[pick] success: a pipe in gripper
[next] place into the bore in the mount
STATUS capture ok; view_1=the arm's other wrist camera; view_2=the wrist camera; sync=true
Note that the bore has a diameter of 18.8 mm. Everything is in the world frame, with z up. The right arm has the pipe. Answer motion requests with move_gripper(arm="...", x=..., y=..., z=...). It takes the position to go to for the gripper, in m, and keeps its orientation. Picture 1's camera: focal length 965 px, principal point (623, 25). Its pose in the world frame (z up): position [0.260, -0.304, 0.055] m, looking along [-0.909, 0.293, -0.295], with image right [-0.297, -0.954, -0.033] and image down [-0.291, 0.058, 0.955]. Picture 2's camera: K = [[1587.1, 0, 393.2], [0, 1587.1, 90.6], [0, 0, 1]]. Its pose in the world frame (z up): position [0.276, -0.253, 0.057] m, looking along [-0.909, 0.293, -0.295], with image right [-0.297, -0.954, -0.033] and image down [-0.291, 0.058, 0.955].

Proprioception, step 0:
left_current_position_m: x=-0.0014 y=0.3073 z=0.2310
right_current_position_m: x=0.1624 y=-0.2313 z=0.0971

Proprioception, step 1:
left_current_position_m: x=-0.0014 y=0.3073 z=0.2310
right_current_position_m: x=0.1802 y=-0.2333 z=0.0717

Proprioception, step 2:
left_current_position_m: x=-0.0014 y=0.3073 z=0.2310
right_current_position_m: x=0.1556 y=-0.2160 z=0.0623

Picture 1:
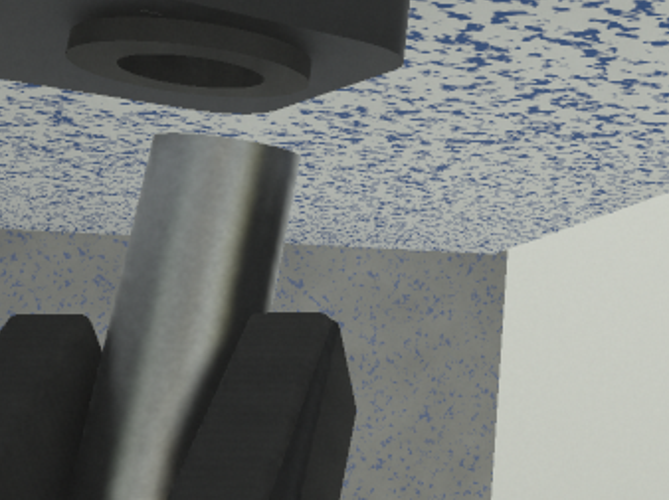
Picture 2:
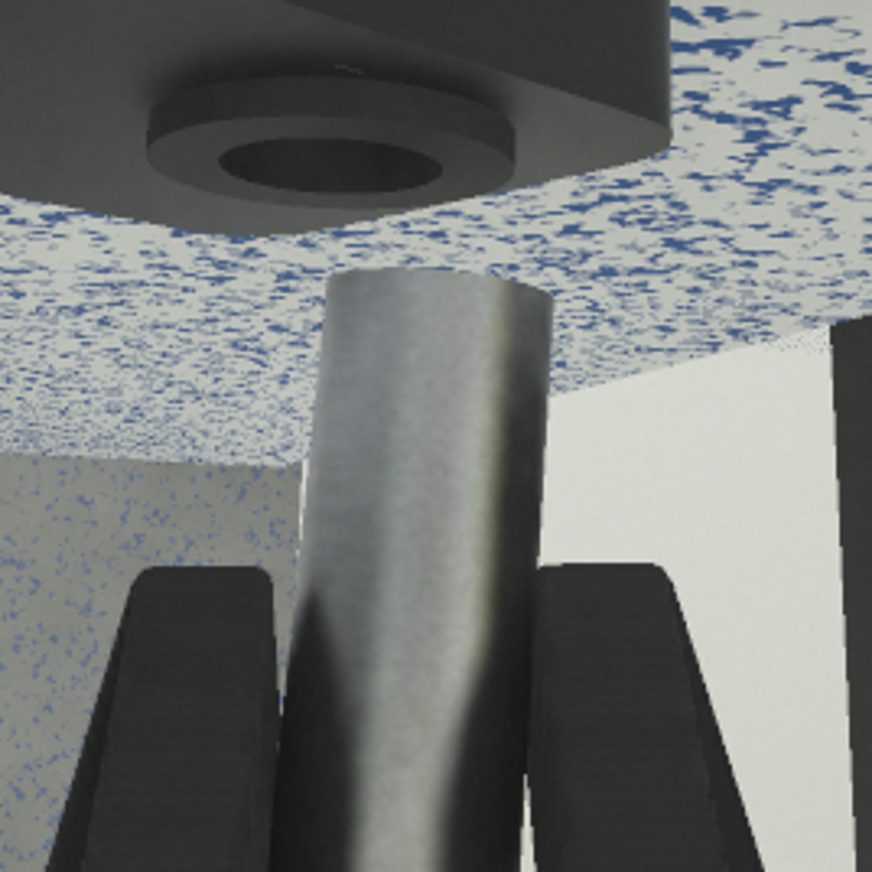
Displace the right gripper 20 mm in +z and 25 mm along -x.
move_gripper(arm="right", x=0.1306, y=-0.2160, z=0.0823)
